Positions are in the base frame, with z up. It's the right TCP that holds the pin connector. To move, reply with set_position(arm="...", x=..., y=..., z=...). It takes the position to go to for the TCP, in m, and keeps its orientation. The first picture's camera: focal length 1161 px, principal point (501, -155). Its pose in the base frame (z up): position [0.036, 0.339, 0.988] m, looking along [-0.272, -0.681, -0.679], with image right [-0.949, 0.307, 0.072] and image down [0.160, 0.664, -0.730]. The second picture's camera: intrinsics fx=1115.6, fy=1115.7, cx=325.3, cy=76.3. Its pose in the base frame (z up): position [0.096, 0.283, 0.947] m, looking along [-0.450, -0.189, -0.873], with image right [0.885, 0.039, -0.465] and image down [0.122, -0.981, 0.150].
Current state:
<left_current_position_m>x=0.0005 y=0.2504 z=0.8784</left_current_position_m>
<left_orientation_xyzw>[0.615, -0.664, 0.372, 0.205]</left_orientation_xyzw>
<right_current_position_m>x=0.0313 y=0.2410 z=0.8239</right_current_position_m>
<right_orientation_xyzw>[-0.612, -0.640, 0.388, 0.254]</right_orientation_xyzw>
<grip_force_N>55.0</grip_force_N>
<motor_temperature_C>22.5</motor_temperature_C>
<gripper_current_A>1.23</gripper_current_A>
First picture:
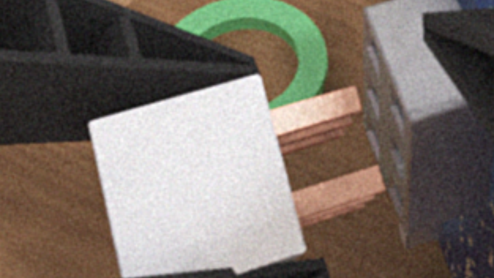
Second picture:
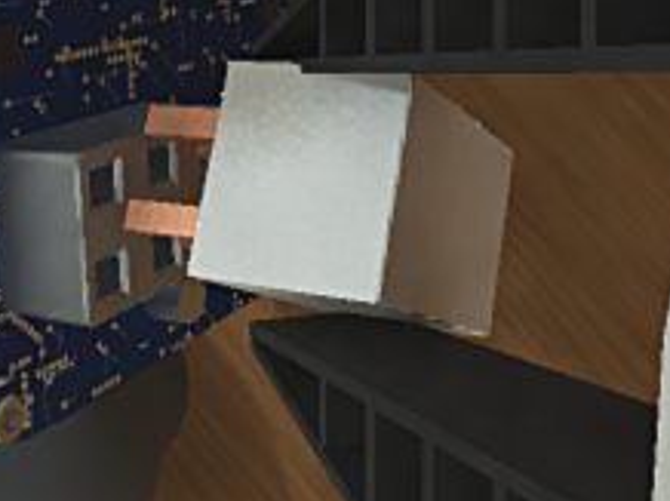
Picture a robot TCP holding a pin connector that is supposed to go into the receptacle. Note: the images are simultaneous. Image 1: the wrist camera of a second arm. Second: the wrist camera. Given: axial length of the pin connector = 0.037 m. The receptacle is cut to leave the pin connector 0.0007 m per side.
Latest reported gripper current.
1.23 A

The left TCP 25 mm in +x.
set_position(arm="left", x=0.0255, y=0.2504, z=0.8784)
